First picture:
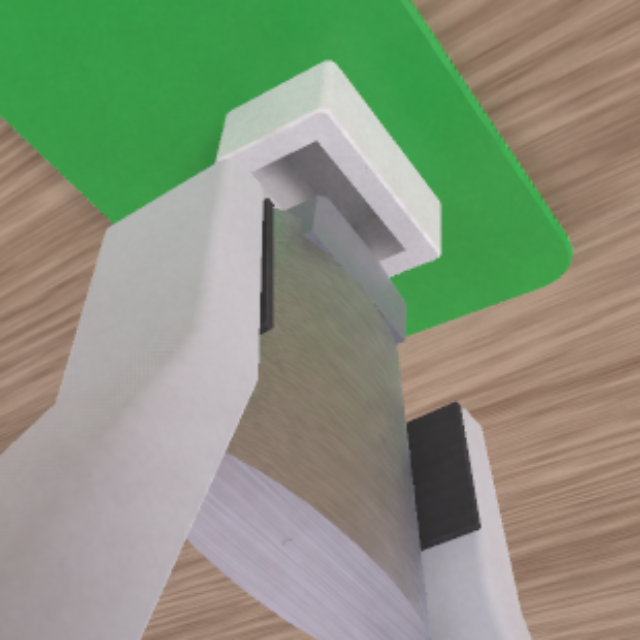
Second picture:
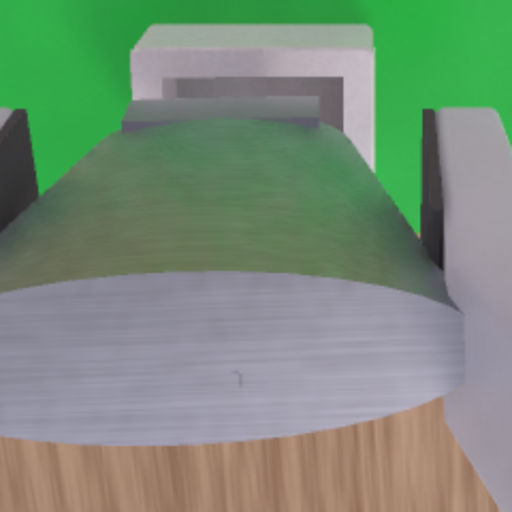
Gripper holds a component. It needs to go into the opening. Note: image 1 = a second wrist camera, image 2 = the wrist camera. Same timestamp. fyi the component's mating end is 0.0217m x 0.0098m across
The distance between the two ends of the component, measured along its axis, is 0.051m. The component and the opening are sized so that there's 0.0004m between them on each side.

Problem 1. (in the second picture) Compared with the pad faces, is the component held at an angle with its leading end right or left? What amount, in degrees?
4° left
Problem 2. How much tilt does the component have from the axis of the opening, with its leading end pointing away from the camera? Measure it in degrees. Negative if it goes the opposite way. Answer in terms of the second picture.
0
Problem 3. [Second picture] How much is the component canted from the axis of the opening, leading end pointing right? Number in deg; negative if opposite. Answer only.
-3
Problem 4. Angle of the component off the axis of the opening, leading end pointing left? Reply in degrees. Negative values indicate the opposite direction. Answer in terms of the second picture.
3
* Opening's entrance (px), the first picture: [330, 212]
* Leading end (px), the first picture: [336, 236]
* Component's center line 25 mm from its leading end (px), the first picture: [319, 373]
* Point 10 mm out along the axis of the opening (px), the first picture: [324, 264]
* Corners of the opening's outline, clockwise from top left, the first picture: [250, 172], [316, 140], [406, 250], [342, 276]
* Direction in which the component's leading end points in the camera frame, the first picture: [0.11, -0.68, 0.73]
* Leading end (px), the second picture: [230, 118]
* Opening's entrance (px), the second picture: [253, 117]
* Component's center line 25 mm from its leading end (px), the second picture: [213, 209]
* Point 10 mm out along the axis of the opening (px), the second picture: [245, 147]
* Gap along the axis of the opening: 2.1 mm
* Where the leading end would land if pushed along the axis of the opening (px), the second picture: [232, 112]
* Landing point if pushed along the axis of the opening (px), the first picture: [337, 226]
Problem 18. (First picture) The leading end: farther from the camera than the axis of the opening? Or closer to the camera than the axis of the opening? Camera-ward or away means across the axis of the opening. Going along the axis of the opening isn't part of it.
Farther
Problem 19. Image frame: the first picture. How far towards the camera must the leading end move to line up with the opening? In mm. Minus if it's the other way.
2.4
